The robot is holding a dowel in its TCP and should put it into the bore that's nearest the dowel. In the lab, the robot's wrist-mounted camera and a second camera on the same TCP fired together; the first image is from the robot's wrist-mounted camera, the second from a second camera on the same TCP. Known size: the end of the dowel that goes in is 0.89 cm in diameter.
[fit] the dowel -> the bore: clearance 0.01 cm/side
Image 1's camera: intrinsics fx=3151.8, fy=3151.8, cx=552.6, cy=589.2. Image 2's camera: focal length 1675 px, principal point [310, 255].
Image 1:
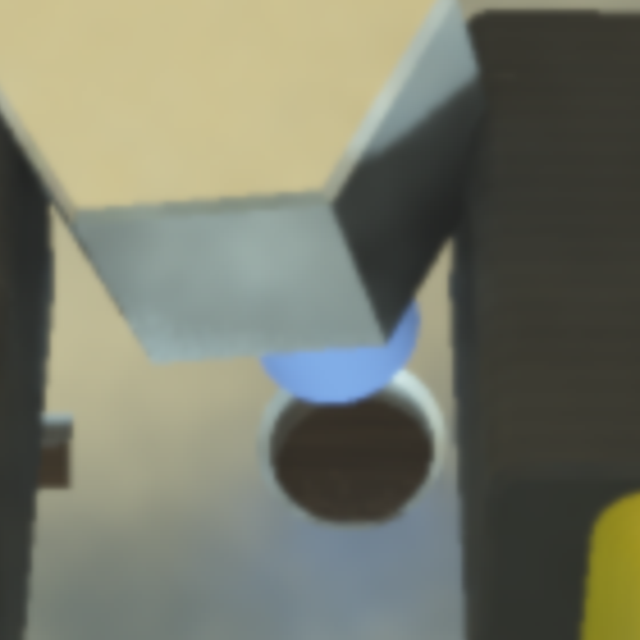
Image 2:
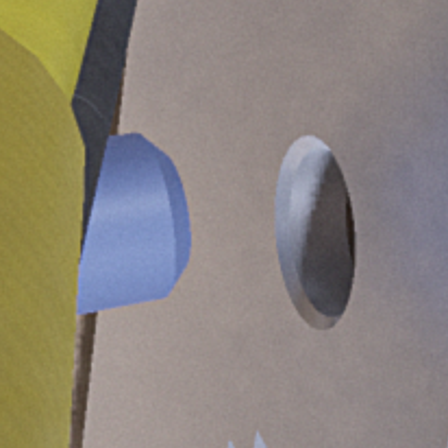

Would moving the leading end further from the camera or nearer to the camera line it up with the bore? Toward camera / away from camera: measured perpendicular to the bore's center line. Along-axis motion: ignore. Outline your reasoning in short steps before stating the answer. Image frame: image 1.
Image 1: leading end at [341, 336], bore at [351, 442]
Image 2: leading end at [171, 211], bore at [313, 233]
Let g be the gap along the axis, d the offset away from image 1's camera, and s the offset to the right in image 1
s ≈ 0.5 mm
In image 1 it looks 5.6 mm out along the axis: 0.4 g + 0.92 d = 5.6
In image 2 it looks 7.4 mm out along the axis: 0.91 g + 0.37 d - 0.18 s = 7.4
Solving: g = 7.0 mm, d = 3.0 mm
Answer: Nearer

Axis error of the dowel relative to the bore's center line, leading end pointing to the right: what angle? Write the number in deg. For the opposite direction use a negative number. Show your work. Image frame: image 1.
Leading end at [341, 336]
30 mm back along its center line: [216, 47]
If it were straight, that would be at [288, 44]
The difference has a component of 70.5 px to the left
At about 22.71 px/mm, that's 70.5 / 22.71 = 3.1 mm
Its back end leans asin(3.1 / 30) = 6° that way, so its leading end points to the right
Answer: 6
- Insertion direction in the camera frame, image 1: [0.01, 0.35, 0.94]
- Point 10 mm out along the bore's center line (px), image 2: [135, 249]
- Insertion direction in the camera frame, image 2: [0.91, -0.08, 0.41]
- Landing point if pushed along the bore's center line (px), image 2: [290, 202]
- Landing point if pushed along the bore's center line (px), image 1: [350, 390]
